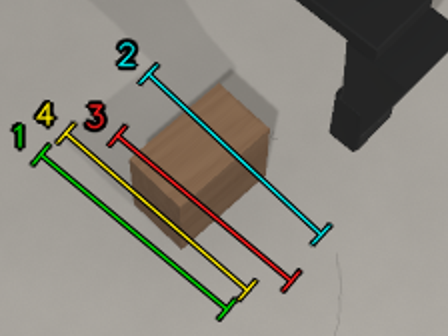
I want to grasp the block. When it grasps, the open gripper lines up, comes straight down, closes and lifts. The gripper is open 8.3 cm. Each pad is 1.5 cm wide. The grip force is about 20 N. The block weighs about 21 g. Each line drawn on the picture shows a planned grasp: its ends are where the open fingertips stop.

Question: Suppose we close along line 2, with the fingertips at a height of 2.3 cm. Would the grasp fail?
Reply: No.
